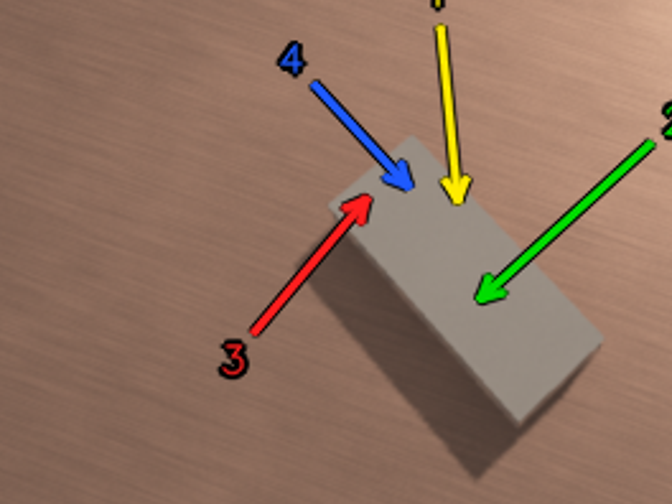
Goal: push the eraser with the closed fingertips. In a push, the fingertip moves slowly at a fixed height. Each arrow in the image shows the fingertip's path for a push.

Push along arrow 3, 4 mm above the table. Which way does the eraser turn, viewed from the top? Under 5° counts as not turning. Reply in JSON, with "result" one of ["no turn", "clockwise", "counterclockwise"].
{"result": "clockwise"}
